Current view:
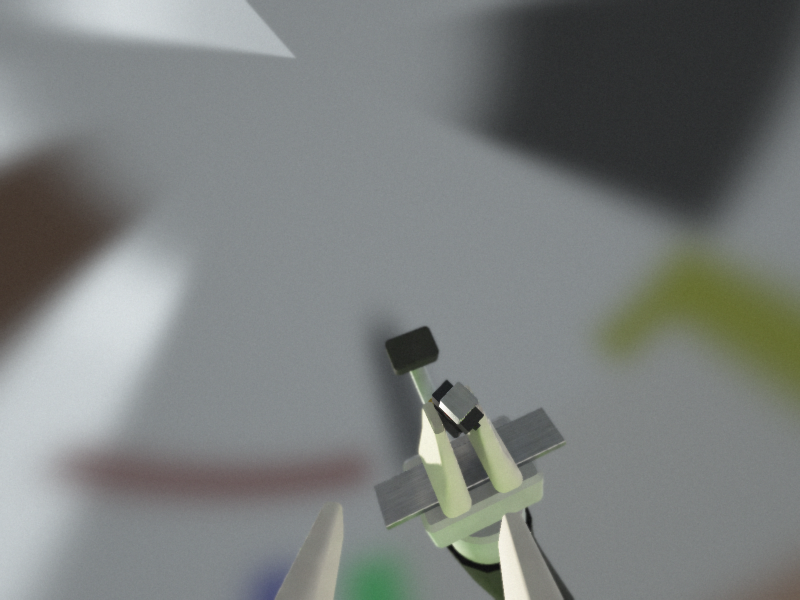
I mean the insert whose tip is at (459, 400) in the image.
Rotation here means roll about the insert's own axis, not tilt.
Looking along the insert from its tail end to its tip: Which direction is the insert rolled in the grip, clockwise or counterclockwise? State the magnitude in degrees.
clockwise, 21°
